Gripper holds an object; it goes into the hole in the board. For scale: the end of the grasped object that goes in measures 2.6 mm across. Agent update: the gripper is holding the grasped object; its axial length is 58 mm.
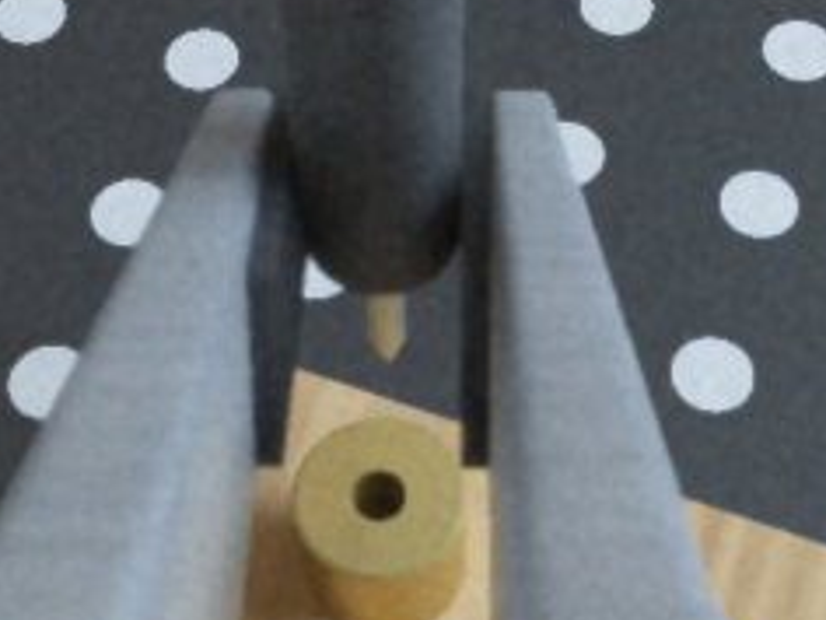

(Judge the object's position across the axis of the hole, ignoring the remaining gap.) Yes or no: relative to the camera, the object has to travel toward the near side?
Yes

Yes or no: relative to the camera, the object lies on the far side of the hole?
Yes

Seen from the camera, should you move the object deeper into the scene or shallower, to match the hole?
Shallower

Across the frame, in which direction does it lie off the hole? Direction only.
right

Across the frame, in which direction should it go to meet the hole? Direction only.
left

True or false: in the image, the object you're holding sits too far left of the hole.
False
